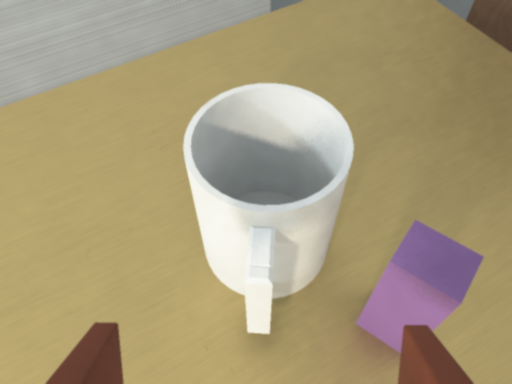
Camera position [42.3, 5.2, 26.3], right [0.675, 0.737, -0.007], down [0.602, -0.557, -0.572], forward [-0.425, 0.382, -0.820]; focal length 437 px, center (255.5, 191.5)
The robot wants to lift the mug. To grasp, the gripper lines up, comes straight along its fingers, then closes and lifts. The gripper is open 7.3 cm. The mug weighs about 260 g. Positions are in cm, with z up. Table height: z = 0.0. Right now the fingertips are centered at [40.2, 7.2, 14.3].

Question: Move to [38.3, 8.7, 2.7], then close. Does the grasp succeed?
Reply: No

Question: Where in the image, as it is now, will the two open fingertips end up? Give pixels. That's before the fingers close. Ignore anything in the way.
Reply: [184, 367] and [326, 369]

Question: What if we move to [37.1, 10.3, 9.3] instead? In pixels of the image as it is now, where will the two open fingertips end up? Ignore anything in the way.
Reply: [175, 281] and [352, 282]

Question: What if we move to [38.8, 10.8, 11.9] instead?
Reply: [202, 275] and [409, 277]

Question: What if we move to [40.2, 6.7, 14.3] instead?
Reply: [106, 372] and [389, 375]

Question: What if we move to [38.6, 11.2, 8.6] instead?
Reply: [216, 299] and [390, 300]
